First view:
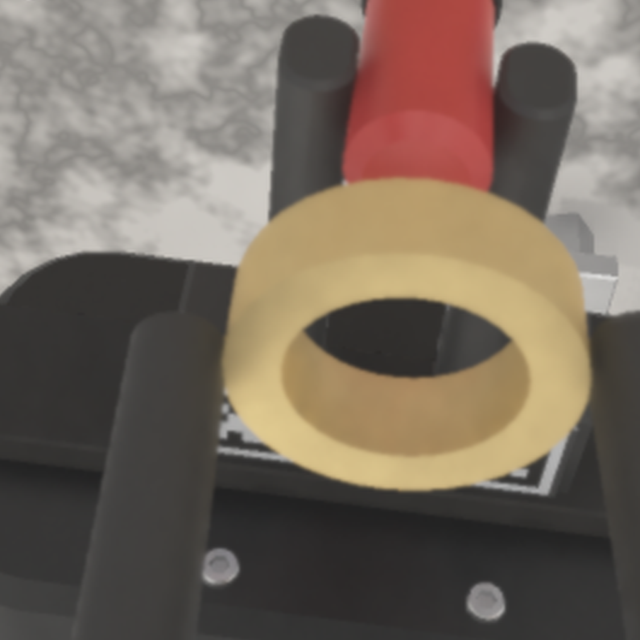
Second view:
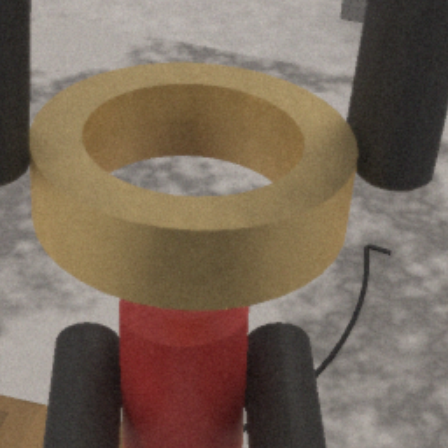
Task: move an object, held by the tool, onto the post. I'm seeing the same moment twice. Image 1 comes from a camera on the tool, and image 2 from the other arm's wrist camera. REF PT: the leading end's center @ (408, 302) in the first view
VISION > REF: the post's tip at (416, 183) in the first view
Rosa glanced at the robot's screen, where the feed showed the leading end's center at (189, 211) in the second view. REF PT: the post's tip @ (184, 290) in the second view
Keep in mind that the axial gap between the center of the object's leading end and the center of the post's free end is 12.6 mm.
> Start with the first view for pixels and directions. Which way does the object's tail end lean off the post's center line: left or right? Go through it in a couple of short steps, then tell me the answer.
Leading end at (408, 302)
10 mm back along its center line: (404, 390)
If it were straight, that would be at (401, 385)
The difference has a component of 3.5 px right
At about 11.62 px/mm, that's 3.5 / 11.62 = 0.3 mm
Its tail end leans asin(0.3 / 10) = 2° that way, so its leading end points left
Answer: Right

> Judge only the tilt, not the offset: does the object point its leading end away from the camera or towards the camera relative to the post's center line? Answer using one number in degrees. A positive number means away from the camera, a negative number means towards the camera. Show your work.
If it were straight, the object would be seen about 45° from end-on
It's seen about 48° from end-on
Its tail end leans 48 - 45 = 3° away from the camera, so its leading end points towards the camera
Answer: -3

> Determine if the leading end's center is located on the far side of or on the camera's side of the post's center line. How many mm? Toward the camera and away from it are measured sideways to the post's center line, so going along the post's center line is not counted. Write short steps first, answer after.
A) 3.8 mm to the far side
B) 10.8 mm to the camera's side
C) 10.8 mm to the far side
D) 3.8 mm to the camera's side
The first view: leading end at (408, 302), post at (416, 183)
The second view: leading end at (189, 211), post at (184, 290)
Let g be the gap along the axis, d the offset away from the first view's camera, and s the offset to the right in the first view
s ≈ 0.2 mm
In the first view it looks 11.0 mm out along the axis: 0.64 g + 0.77 d = 11.0
In the second view it looks 8.1 mm out along the axis: 0.81 g - 0.58 d + 0.05 s = 8.1
Solving: g = 12.7 mm, d = 3.8 mm
Answer: A

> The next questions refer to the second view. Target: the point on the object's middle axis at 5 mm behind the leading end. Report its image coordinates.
(191, 169)

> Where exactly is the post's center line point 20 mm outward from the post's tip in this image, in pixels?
(185, 130)

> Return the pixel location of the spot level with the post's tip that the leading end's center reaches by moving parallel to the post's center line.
(188, 311)

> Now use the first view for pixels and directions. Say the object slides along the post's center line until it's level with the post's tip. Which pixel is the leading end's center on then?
(415, 212)

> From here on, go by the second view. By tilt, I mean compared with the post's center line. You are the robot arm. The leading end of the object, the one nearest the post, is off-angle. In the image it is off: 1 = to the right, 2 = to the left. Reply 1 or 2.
2

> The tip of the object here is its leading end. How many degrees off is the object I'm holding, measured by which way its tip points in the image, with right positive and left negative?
-2°

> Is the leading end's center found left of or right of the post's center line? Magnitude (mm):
Right, 0.5 mm

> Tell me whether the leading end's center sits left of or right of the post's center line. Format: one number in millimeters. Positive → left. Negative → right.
-0.5
